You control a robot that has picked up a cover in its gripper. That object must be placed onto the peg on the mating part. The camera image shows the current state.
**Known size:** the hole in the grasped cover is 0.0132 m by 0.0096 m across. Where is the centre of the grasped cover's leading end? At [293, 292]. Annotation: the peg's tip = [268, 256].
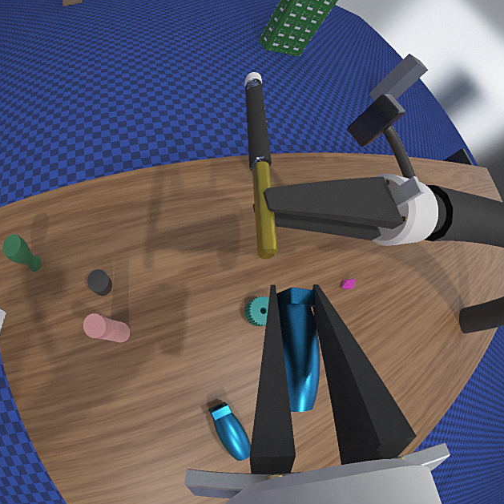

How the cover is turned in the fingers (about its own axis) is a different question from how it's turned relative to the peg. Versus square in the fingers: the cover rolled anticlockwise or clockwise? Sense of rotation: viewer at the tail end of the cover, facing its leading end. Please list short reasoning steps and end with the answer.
Across its leading end, its midline runs from [281, 291] to [305, 294]
Square in the fingers, that would run from [279, 292] to [308, 292]
So it's rolled about 27° clockwise
So: Clockwise
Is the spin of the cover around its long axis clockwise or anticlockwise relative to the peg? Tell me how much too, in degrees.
3° clockwise
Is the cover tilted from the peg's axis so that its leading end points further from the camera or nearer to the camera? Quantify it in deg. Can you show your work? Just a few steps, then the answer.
If it were straight, the cover would be seen about 78° from end-on
It's seen about 76° from end-on
Its tail end leans 78 - 76 = 2° nearer to the camera, so its leading end points further from the camera
So: 2° further
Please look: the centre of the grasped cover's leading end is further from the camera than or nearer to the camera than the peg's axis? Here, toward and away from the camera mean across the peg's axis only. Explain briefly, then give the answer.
Leading end at [293, 292], peg at [268, 256]
Gap along the axis ≈ 14.7 mm
Pushed straight on, it lands at [291, 269]
Its miss has a component of 15.4 px further from the camera
Scale that way ≈ 0.54 px/mm
Offset = 15.4 / 0.54 = 28.5 mm
So: Further
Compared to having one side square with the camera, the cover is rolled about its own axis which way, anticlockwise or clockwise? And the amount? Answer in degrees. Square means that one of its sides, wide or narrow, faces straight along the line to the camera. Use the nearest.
35° clockwise
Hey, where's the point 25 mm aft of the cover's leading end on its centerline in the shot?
[295, 333]
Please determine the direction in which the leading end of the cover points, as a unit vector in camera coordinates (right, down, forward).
[0.00, -0.94, 0.34]
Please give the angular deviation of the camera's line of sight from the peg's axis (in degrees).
70
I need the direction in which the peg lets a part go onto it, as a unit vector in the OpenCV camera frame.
[-0.07, -0.95, 0.32]
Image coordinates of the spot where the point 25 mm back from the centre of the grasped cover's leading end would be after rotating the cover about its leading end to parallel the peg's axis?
[297, 333]
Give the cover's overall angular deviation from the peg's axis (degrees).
4
